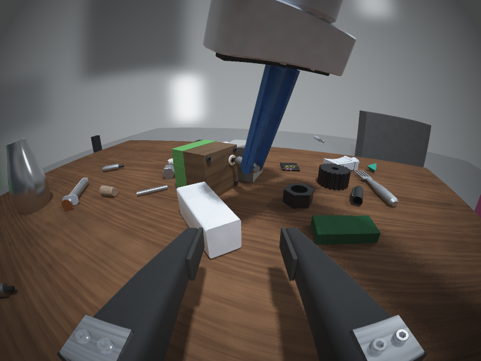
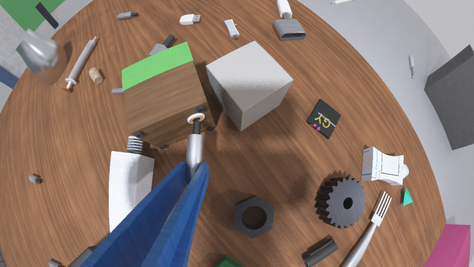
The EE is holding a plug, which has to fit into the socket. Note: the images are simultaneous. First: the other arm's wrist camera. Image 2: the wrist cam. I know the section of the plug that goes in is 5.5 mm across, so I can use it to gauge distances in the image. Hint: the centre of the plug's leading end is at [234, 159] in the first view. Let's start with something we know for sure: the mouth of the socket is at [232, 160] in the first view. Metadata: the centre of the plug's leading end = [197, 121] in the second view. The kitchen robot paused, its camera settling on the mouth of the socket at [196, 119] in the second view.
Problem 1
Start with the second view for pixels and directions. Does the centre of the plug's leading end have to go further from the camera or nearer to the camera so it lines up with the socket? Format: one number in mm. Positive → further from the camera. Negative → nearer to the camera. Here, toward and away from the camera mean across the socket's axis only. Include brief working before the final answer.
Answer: The second view: leading end at [197, 121], socket at [196, 119]
The first view: leading end at [234, 159], socket at [232, 160]
Let g be the gap along the axis, d the offset away from the second view's camera, and s the offset to the right in the second view
s ≈ 0.0 mm
In the second view it looks 1.7 mm out along the axis: 0.92 g + 0.38 d = 1.7
In the first view it looks -1.5 mm across the axis (down is positive): 0.96 d - 0.29 s = -1.5
Solving: g = 2.5 mm, d = -1.6 mm
Answer: 1.6
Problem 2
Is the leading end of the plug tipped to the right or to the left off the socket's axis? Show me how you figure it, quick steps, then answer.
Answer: Leading end at [197, 121]
30 mm back along its center line: [194, 163]
If it were straight, that would be at [210, 160]
The difference has a component of 16.0 px to the left
At about 1.45 px/mm, that's 16.0 / 1.45 = 11.0 mm
Its back end leans asin(11.0 / 30) = 22° that way, so its leading end points to the right
Answer: right
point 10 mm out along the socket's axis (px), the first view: [239, 161]
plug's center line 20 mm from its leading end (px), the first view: [242, 163]
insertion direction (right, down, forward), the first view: [-0.82, -0.22, 0.54]
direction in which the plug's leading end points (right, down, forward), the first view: [-0.55, -0.30, 0.78]
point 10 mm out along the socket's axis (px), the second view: [200, 131]
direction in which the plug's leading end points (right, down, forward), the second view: [0.00, -0.96, 0.28]
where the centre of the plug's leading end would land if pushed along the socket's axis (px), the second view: [196, 118]
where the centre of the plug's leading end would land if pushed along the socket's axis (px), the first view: [232, 159]
